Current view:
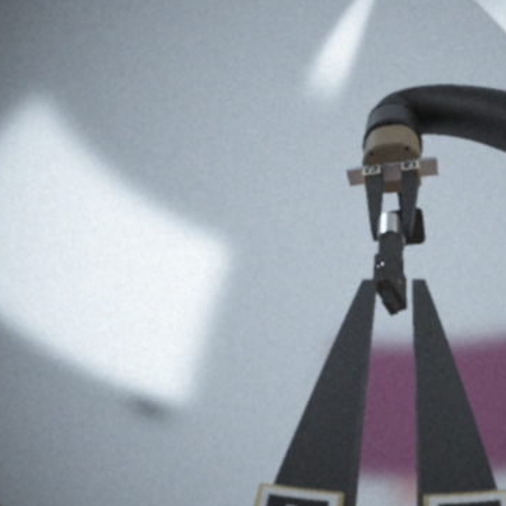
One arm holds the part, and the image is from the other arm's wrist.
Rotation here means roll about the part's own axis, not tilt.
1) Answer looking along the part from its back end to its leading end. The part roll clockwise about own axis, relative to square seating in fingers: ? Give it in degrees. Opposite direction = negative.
16
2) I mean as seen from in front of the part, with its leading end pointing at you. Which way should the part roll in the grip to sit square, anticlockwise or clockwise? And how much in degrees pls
16° clockwise
